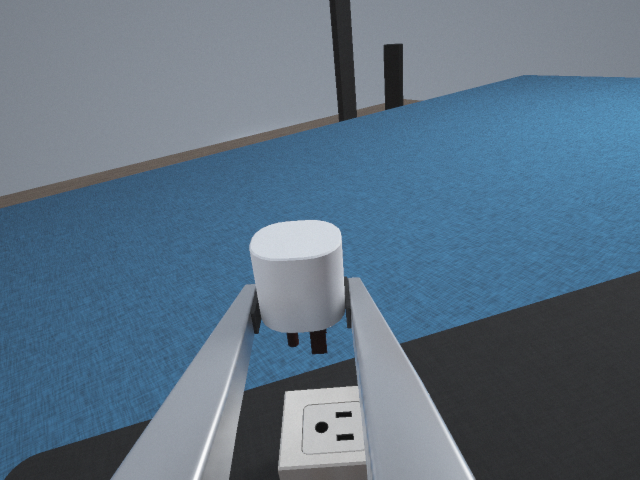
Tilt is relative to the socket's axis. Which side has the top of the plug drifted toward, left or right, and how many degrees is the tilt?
Right, 2°

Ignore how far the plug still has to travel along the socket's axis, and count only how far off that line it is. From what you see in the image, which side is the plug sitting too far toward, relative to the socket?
The left
